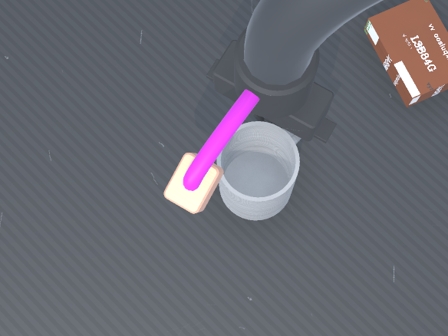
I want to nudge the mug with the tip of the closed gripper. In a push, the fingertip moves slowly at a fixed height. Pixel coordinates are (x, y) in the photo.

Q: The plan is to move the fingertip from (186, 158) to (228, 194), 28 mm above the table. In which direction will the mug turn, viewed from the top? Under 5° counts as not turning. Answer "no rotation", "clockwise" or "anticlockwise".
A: anticlockwise
